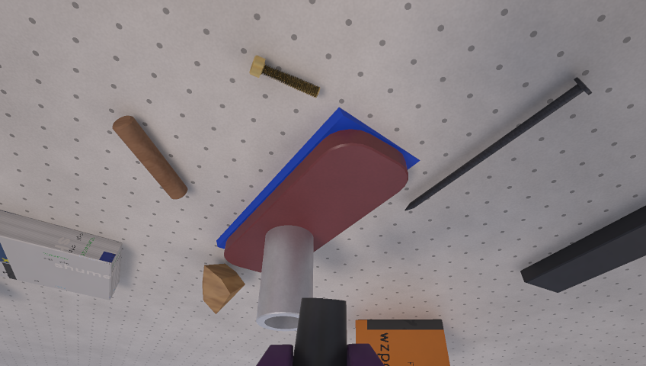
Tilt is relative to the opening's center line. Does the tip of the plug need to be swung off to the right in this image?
No.

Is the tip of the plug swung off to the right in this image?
Yes.

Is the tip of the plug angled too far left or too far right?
Too far right

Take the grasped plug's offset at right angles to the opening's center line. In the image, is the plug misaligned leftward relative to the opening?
No

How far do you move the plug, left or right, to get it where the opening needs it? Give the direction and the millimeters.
14 mm left

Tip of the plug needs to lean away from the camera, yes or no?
Yes

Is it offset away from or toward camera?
Toward
